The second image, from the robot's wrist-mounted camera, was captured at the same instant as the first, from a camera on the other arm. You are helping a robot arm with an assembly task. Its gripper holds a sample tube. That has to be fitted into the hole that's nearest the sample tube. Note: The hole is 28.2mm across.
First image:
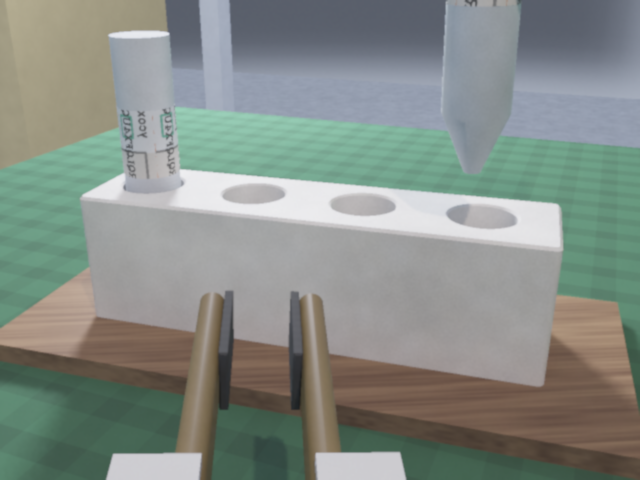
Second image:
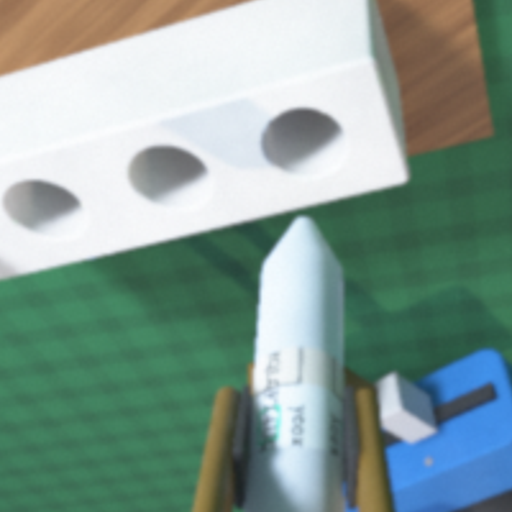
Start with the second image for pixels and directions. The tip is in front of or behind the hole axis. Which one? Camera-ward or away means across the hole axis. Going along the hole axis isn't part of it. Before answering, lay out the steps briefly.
The second image: tip at [304, 224], hole at [304, 145]
The first image: tip at [471, 171], hole at [482, 215]
Let g be the gap along the axis, d the offset away from the second image's camera, and s the offset to the right in the second image
s ≈ 0.4 mm
In the second image it looks 25.8 mm out along the axis: 0.6 g + 0.8 d = 25.8
In the first image it looks 16.2 mm out along the axis: 0.94 g - 0.32 d - 0.13 s = 16.2
Solving: g = 22.5 mm, d = 15.4 mm
So: Behind
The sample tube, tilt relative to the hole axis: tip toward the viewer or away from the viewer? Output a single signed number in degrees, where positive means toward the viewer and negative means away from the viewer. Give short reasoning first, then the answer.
Tip at [304, 224]
50 mm back along its center line: [300, 343]
If it were straight, that would be at [301, 341]
The difference has a component of 2.4 px away from the viewer
At about 2.1 px/mm, that's 2.4 / 2.1 = 1.1 mm
Its back end leans asin(1.1 / 50) = 1° that way, so its tip points toward the viewer
So: 1
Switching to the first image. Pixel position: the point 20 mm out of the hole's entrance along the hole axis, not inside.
[487, 168]
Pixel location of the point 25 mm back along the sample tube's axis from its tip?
[476, 105]
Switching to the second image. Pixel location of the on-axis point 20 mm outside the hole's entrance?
[304, 183]
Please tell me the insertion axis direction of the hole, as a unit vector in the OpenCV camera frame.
[-0.03, -0.78, 0.63]
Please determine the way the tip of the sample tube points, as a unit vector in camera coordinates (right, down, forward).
[-0.02, -0.79, 0.61]
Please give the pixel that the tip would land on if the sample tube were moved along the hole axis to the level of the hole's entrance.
[305, 180]
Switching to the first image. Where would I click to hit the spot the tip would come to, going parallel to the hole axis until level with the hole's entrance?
[467, 227]
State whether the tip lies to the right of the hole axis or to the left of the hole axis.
Left
